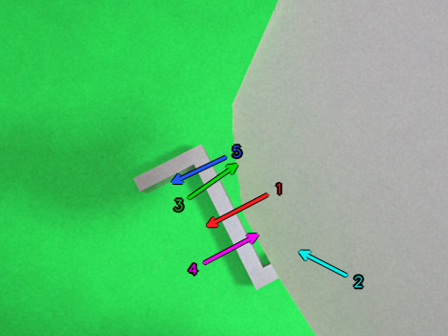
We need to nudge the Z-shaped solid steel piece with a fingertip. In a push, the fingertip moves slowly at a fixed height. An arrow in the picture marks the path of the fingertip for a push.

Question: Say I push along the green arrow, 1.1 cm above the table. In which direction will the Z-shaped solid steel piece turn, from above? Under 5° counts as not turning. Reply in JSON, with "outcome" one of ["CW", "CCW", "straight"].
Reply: {"outcome": "CW"}
